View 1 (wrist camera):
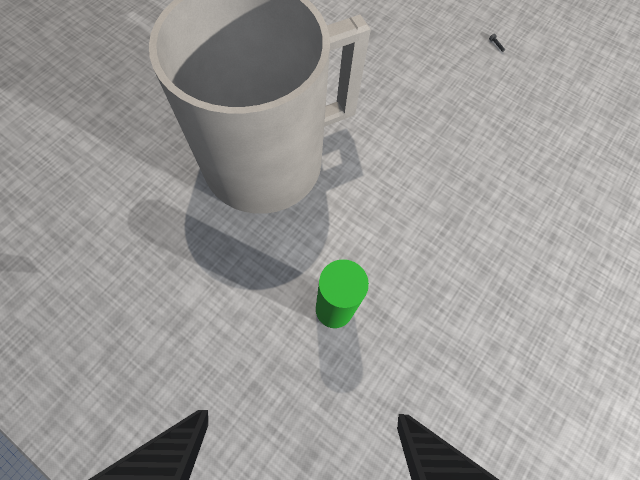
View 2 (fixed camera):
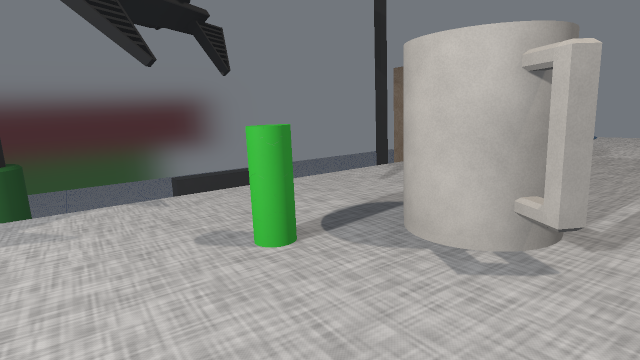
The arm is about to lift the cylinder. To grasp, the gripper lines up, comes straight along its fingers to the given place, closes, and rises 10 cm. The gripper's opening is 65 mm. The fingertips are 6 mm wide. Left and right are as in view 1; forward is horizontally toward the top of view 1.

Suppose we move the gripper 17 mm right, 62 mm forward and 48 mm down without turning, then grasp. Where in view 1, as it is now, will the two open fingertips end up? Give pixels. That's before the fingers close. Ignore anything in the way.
[275, 278] and [401, 282]

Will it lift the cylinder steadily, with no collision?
Yes

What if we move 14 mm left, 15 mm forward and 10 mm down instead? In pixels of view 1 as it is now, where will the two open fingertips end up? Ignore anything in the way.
[179, 373] and [352, 377]

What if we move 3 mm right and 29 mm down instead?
[233, 413] and [390, 416]
